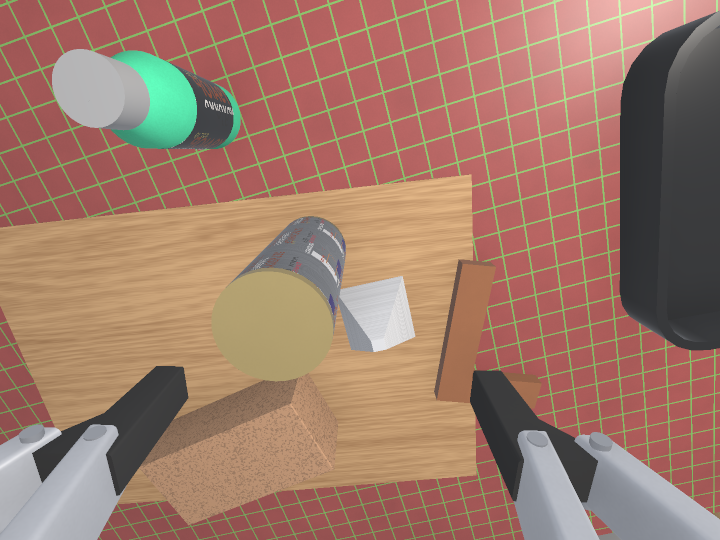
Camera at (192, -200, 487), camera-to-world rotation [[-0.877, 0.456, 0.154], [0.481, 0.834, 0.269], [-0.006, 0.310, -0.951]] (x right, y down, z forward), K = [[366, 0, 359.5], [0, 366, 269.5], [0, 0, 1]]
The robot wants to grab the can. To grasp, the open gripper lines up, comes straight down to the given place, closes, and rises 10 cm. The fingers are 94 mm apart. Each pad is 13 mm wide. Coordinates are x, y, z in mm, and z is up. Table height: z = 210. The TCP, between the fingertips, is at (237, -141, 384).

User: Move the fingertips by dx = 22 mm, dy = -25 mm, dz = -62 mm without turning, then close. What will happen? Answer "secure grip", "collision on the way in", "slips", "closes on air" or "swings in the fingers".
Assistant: secure grip

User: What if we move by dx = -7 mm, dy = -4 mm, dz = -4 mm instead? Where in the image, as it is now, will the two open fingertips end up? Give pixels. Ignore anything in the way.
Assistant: (202, 358) and (482, 362)

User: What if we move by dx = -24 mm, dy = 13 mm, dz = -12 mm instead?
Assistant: (275, 362) and (536, 365)

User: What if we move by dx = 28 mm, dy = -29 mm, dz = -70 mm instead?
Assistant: (171, 277) and (358, 280)

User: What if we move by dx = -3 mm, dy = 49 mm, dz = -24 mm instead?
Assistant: (287, 432) and (507, 435)

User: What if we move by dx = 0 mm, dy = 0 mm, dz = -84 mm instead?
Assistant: (256, 290) and (428, 292)

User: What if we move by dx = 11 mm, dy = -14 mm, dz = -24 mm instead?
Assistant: (169, 330) and (412, 333)

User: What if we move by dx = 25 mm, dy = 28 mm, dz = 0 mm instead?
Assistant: (177, 470) and (437, 474)

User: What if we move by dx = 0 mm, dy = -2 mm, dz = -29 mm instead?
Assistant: (216, 335) and (448, 338)
